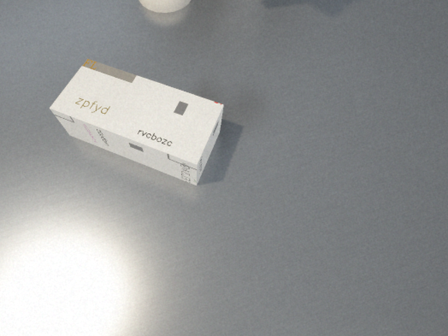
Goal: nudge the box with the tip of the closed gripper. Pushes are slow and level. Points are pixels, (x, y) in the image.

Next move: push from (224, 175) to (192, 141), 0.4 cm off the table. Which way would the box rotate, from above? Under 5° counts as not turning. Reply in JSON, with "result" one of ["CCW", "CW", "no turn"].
{"result": "CCW"}
